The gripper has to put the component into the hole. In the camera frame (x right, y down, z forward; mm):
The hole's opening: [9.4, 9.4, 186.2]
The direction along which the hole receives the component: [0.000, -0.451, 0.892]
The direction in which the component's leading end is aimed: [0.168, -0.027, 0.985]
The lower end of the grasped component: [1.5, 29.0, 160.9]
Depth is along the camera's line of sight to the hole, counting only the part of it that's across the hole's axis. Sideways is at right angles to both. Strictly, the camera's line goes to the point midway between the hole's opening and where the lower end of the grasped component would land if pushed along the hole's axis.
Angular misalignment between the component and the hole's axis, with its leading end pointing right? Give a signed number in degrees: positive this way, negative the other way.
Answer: 8

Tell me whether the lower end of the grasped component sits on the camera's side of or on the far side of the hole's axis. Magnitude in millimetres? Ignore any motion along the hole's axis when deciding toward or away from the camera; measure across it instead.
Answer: Far side, 5.5 mm

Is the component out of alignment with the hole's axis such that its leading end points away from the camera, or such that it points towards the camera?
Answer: Away

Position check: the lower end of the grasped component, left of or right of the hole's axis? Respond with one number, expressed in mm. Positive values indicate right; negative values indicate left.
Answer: -8.2
